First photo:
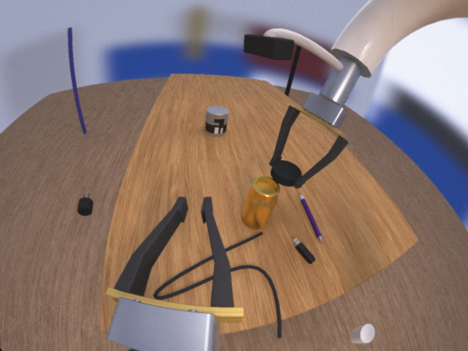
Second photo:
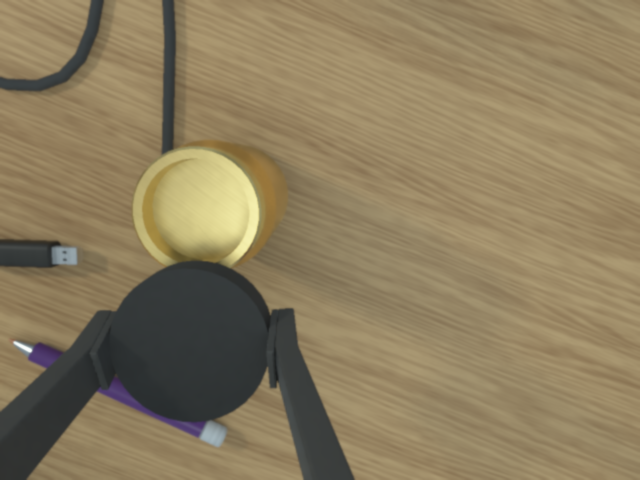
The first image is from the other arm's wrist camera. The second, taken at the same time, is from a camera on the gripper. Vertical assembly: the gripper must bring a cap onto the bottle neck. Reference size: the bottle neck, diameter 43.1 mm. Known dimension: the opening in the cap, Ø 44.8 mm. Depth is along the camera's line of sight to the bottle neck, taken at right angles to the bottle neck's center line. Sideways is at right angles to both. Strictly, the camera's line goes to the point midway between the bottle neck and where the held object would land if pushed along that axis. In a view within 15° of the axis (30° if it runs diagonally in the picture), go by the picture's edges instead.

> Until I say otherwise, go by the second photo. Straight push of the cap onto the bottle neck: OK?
No. Move the cap 0.7 mm left and 39.9 mm up in the image. Then slide it straight on.
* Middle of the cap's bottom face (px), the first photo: (284, 175)
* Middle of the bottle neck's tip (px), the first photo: (266, 185)
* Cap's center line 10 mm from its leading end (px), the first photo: (286, 171)
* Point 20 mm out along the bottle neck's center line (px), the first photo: (270, 175)
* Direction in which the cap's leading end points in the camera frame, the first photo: [-0.15, 0.75, 0.65]
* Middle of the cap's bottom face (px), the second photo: (199, 333)
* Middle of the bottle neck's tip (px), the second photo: (195, 212)
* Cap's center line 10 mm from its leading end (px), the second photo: (192, 343)
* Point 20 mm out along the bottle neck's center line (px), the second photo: (179, 219)
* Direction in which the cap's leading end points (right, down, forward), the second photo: [0.01, -0.15, 0.99]
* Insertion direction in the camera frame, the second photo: [0.01, -0.15, 0.99]
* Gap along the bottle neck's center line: 3.5 mm
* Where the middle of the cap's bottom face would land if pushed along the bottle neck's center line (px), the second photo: (202, 329)
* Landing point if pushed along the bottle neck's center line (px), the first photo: (284, 177)
